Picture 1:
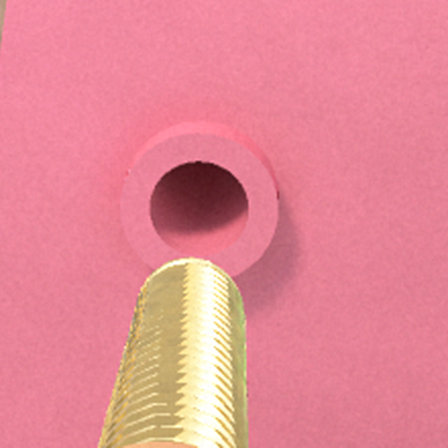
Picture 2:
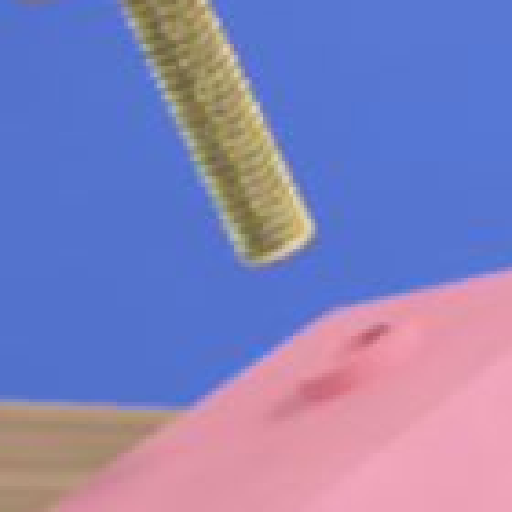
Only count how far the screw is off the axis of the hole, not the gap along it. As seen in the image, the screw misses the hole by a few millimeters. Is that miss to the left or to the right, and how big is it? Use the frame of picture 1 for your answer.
To the right, 1 mm
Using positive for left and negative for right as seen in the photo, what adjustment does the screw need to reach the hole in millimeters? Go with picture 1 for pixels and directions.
+1 mm
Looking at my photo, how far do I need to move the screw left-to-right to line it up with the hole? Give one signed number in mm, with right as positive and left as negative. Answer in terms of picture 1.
-1 mm
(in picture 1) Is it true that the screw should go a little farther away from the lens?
No
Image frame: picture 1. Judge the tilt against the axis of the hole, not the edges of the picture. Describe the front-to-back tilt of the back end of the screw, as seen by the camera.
Leaning toward the camera
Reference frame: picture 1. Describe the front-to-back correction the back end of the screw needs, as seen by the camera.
Leaning away from the camera
